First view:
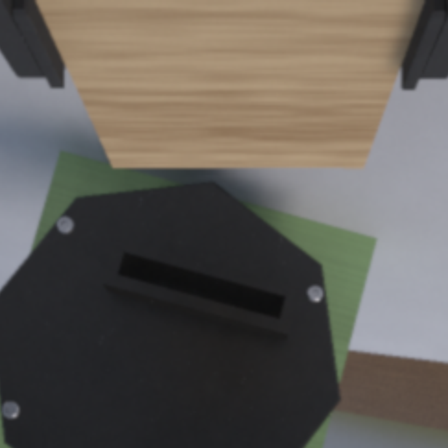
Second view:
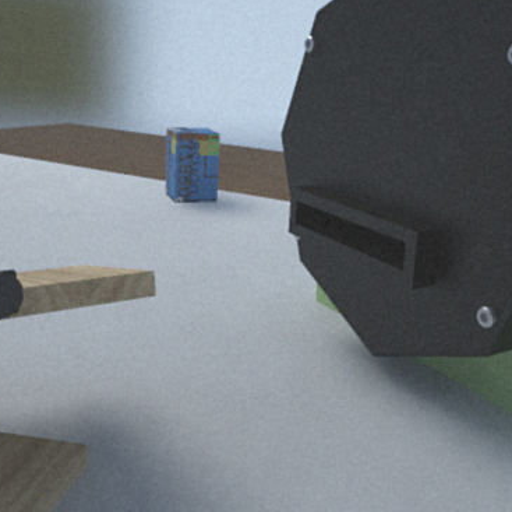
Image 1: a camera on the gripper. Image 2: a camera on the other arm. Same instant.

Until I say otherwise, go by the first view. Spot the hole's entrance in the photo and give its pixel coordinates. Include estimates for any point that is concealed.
(202, 285)

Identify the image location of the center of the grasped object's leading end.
(238, 154)

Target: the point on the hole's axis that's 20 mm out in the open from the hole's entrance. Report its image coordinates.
(198, 264)

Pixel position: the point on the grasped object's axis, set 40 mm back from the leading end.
(231, 7)

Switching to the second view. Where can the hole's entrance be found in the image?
(344, 232)

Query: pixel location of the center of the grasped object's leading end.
(114, 278)

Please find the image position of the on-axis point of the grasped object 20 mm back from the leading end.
(38, 288)

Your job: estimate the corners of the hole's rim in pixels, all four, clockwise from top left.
(296, 200), (405, 242), (403, 270), (295, 223)

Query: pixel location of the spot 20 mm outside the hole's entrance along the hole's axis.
(291, 238)

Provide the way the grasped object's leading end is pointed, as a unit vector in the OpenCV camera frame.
[0.80, -0.05, 0.60]

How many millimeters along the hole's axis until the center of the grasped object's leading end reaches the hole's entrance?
71 mm

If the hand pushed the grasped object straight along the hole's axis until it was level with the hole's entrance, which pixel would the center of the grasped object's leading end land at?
(325, 251)

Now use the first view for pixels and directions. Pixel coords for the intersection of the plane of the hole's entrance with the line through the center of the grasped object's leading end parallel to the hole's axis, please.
(236, 267)

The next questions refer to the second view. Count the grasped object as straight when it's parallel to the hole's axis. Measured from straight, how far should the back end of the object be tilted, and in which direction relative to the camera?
2°, away from the camera

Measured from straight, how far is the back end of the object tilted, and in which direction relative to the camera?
2°, toward the camera

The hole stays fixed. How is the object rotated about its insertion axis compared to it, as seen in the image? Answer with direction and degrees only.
counterclockwise 15 degrees

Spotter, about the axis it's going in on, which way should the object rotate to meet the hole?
Clockwise

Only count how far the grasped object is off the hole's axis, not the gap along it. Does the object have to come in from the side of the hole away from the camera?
Yes

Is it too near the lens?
No
